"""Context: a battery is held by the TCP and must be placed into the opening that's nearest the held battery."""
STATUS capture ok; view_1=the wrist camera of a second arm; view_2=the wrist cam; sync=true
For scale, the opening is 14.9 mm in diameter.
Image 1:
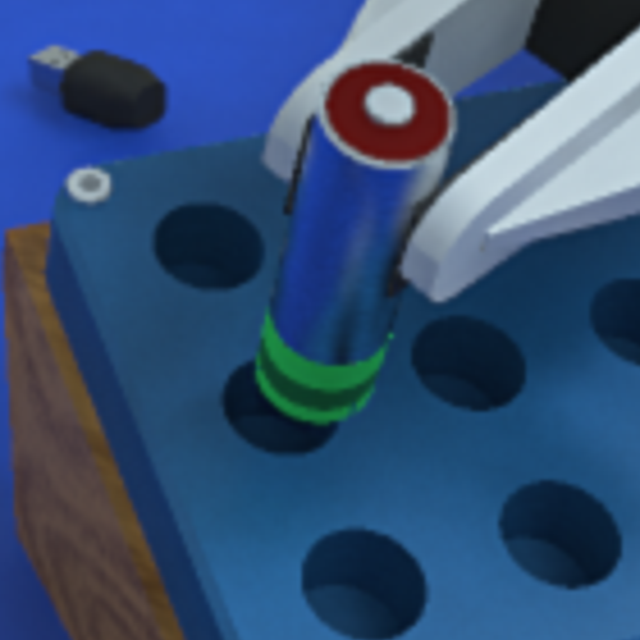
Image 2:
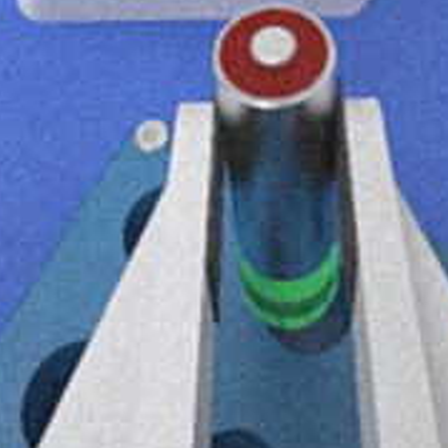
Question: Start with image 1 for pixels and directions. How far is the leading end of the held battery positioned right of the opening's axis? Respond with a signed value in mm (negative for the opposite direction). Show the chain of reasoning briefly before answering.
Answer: Tip at x=314, y=371, opening at x=281, y=404
Gap along the axis ≈ 9.6 mm
Pushed straight in, it lands at x=300, y=417
Its miss has a component of 22.1 px right
Scale that way ≈ 8.2 px/mm
Offset = 22.1 / 8.2 = 2.7 mm
So: +2.7
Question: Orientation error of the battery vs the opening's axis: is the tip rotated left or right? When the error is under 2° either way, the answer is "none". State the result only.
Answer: none
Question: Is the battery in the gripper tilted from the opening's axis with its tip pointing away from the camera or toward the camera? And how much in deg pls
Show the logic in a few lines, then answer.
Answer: If it were straight, the battery would be seen about 38° from end-on
It's seen about 33° from end-on
Its tail end leans 38 - 33 = 5° toward the camera, so its tip points away from the camera
So: Away, 5°
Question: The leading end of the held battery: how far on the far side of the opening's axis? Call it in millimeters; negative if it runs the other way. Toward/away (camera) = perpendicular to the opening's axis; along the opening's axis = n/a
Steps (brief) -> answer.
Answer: Image 1: tip at x=314, y=371, opening at x=281, y=404
Image 2: tip at x=289, y=275, opening at x=307, y=299
Let g be the gap along the axis, d the offset away from image 1's camera, and s the offset to the right in image 1
s ≈ 2.7 mm
In image 1 it looks 4.9 mm out along the axis: 0.6 g + 0.8 d - 0.01 s = 4.9
In image 2 it looks 2.8 mm out along the axis: 0.35 g - 0.78 d - 0.51 s = 2.8
Solving: g = 9.6 mm, d = -1.0 mm
So: -1.0
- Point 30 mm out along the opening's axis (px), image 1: x=325, y=250
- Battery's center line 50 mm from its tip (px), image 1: x=388, y=110
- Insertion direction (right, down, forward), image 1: [-0.12, 0.68, 0.72]
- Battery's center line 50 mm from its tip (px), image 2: x=273, y=50
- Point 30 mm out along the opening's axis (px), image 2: x=310, y=205
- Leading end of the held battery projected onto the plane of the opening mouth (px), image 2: x=289, y=302
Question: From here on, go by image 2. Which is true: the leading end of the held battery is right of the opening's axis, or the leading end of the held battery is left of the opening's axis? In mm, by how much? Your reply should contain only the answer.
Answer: Left, 2.8 mm
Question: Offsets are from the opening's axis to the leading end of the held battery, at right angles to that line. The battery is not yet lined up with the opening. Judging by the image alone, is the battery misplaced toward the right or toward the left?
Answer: Toward the left
